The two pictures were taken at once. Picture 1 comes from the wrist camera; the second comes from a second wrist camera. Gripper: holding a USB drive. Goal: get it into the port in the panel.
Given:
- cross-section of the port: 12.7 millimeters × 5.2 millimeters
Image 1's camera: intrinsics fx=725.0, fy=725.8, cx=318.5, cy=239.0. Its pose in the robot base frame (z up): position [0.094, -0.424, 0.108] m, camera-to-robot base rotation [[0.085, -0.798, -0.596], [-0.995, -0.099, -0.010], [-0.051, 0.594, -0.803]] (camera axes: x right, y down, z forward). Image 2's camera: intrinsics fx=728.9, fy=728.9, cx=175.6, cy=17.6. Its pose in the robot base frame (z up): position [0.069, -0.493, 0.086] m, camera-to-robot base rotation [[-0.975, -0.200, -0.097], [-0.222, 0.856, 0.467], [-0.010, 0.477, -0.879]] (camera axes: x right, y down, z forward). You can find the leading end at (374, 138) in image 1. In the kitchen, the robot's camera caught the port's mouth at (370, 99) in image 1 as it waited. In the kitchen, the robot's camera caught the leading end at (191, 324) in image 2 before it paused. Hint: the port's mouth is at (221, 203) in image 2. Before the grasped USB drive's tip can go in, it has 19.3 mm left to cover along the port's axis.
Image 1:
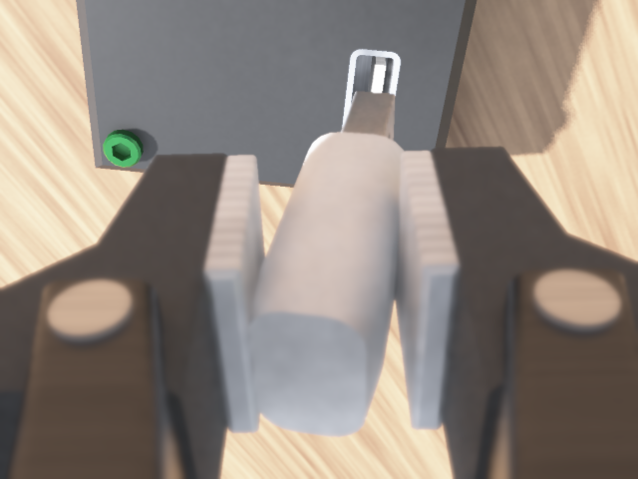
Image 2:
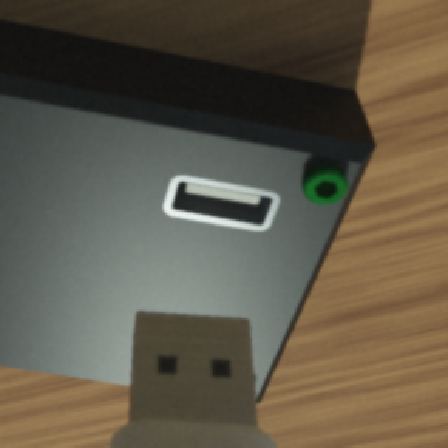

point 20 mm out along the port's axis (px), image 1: (370, 173)
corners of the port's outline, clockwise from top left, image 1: (356, 54), (395, 58), (382, 140), (346, 137)
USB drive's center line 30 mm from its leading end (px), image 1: (325, 314)
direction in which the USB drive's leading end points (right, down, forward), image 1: [0.20, -0.60, 0.78]
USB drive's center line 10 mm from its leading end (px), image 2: (191, 423)
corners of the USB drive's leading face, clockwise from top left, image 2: (136, 308), (250, 317), (243, 339), (133, 332)
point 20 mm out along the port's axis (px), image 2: (230, 336)
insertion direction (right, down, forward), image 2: [0.01, -0.48, 0.88]
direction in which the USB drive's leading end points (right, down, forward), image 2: [0.01, -0.60, 0.80]
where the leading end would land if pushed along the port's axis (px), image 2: (189, 198)
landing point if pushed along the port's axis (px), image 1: (372, 70)

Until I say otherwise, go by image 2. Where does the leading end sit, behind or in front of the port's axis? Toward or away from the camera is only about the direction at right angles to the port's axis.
in front

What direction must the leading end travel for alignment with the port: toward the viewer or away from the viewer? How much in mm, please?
away, 1.0 mm

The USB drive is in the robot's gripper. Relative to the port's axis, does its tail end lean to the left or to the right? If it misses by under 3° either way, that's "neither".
neither

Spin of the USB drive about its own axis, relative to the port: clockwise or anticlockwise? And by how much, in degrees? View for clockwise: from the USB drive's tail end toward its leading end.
anticlockwise, 6°

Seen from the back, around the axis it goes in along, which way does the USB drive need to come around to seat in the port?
Clockwise

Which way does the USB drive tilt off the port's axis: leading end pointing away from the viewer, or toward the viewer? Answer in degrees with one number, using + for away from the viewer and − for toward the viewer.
-8

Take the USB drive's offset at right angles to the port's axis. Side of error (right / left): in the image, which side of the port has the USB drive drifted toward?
Left
